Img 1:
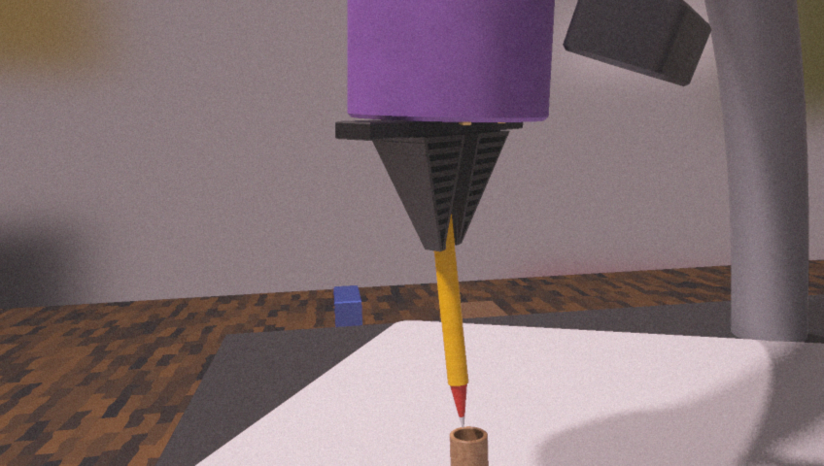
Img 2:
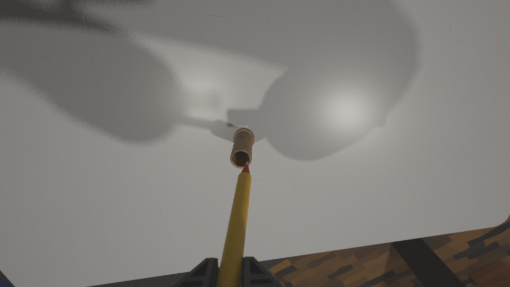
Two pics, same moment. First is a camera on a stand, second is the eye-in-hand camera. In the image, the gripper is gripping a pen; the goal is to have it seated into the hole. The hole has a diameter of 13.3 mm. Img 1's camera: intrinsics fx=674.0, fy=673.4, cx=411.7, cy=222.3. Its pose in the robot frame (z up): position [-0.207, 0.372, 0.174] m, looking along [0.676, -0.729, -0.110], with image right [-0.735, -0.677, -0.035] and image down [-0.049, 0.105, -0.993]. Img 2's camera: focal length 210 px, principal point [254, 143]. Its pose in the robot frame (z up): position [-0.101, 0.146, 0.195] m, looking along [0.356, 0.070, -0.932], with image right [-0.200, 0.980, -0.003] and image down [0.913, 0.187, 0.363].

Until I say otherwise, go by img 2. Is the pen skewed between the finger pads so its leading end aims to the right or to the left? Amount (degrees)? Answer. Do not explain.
right, 5 degrees
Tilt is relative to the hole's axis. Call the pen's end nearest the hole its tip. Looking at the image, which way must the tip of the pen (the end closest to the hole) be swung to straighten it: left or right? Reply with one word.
left
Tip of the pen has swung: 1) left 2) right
2
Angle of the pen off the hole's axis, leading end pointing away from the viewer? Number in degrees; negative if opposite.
-7
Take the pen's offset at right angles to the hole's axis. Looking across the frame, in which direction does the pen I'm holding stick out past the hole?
To the right.
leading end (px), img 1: [462, 427]
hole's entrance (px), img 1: [468, 433]
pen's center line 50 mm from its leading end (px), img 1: [451, 312]
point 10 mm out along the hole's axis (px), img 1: [468, 412]
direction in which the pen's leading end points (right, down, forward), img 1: [0.10, 0.99, 0.01]
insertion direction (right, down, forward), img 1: [0.04, 0.99, 0.11]
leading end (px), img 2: [247, 162]
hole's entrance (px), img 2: [240, 159]
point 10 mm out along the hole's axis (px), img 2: [239, 165]
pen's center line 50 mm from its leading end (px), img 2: [239, 212]
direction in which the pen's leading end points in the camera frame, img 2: [0.05, -0.46, 0.89]
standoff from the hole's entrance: 4.9 mm
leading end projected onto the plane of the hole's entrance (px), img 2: [247, 159]
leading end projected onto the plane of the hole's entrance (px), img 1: [463, 438]
